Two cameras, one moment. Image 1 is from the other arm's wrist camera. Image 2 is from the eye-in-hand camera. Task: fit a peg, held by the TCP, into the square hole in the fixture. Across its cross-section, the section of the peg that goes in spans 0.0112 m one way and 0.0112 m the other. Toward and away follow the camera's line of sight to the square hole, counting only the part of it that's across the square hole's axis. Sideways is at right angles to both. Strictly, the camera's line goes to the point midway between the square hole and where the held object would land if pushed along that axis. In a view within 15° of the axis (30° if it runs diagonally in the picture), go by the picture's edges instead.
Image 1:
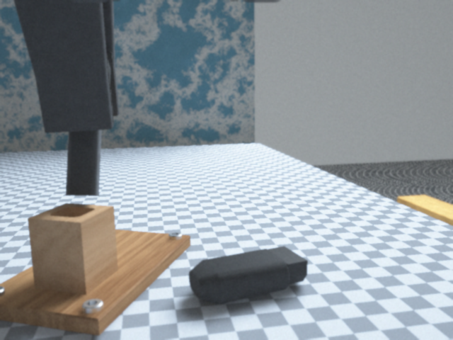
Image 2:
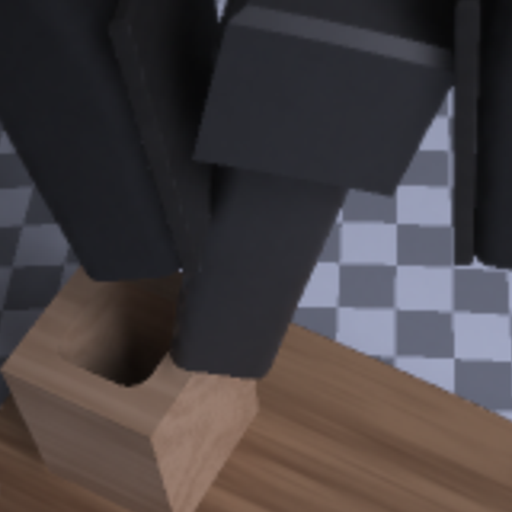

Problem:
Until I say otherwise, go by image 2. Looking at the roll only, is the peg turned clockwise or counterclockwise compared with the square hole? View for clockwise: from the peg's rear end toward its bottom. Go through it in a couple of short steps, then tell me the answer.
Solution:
Across its bottom, its midline runs from [174, 323] to [273, 338]
Matched to the square hole, that would run from [181, 306] to [267, 356]
So it's rolled about 25° counterclockwise
Answer: counterclockwise
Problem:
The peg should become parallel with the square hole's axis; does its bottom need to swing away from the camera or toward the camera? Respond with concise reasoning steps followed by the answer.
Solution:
Bottom at [224, 331]
30 mm back along its center line: [281, 163]
If it were straight, that would be at [200, 137]
The difference has a component of 32.5 px toward the camera
At about 7.93 px/mm, that's 32.5 / 7.93 = 4.1 mm
Its rear end leans asin(4.1 / 30) = 8° that way, so its bottom points away from the camera
Answer: toward
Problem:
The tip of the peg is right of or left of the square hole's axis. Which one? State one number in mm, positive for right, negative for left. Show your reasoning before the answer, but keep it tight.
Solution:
Bottom at [224, 331], square hole at [123, 332]
Gap along the axis ≈ 2.9 mm
Pushed straight in, it lands at [226, 345]
Its miss has a component of 98.4 px right
Scale that way ≈ 8.85 px/mm
Offset = 98.4 / 8.85 = 11.1 mm
Answer: 11.1
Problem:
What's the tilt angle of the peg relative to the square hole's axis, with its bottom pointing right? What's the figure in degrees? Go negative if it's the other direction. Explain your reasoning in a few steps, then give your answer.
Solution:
Bottom at [224, 331]
30 mm back along its center line: [281, 163]
If it were straight, that would be at [200, 137]
The difference has a component of 72.9 px right
At about 11.61 px/mm, that's 72.9 / 11.61 = 6.3 mm
Its rear end leans asin(6.3 / 30) = 12° that way, so its bottom points left
Answer: -12
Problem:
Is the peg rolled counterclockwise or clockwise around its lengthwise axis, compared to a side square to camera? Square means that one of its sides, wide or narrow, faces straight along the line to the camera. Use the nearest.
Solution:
counterclockwise
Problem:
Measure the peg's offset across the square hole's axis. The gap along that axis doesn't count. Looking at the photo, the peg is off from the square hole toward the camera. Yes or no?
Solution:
Yes
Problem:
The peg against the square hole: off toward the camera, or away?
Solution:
toward the camera
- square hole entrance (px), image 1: [72, 211]
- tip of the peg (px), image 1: [82, 195]
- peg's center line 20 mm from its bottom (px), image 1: [84, 144]
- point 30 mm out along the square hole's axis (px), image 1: [65, 127]
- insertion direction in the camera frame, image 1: [0.01, 0.98, 0.18]
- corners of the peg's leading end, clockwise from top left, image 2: [180, 281], [278, 296], [269, 382], [167, 368]
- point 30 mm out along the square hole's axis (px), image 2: [75, 148]
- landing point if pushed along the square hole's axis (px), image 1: [83, 203]
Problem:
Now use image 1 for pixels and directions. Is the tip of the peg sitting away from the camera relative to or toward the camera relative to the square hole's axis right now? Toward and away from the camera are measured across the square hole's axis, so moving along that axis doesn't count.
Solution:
away
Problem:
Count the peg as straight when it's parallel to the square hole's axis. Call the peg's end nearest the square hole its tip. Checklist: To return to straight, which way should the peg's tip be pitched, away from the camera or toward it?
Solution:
The tip should be pitched 13° away from the camera.
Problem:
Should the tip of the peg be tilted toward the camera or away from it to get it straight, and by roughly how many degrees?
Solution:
Away from the camera, 13°
